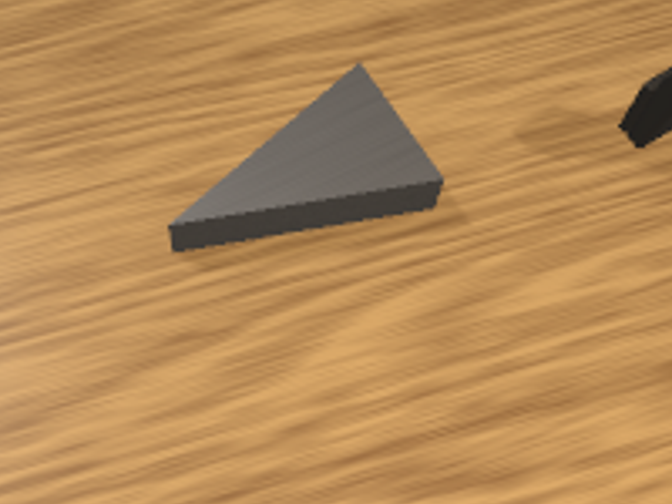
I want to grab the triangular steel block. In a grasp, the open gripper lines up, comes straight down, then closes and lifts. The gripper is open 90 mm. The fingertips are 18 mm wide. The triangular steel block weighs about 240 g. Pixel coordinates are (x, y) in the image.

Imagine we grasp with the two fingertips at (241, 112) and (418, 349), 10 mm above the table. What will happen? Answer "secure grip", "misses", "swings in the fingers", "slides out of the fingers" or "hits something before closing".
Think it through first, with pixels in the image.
Way in: clear.
The fingers overlap it by 8 mm from their tips.
Width at the pads: 28 mm
Once gripped, the pads press on it about 15° from head-on.
Weight: about 240 g
Center of mass: (324, 168), 10 mm horizontally from the middle of where it's gripped
The pads can hold that.
Answer: secure grip
